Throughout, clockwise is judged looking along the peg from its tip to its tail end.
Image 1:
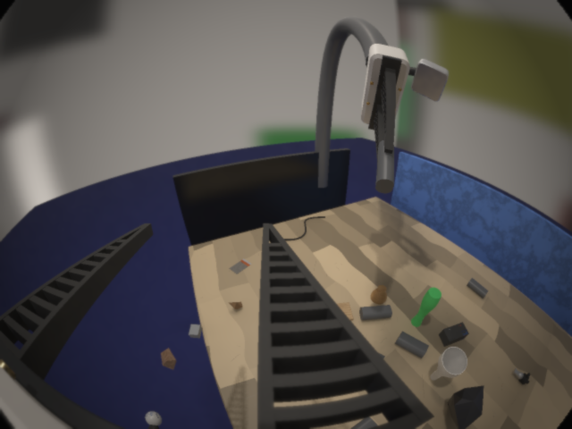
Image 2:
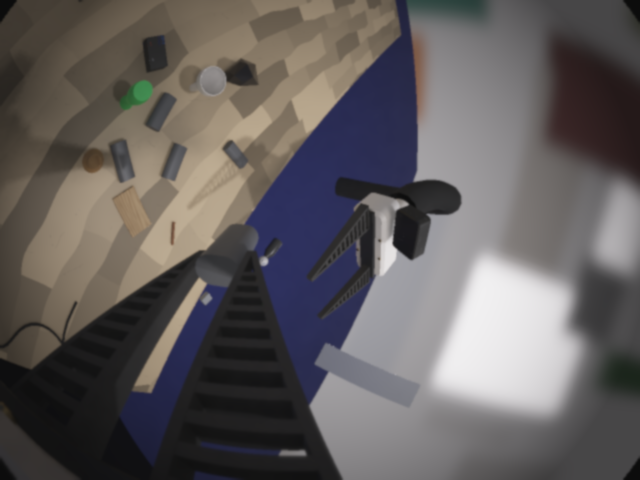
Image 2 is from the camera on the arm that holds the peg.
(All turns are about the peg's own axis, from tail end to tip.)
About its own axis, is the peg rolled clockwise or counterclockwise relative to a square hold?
counterclockwise
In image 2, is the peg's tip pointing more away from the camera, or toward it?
away
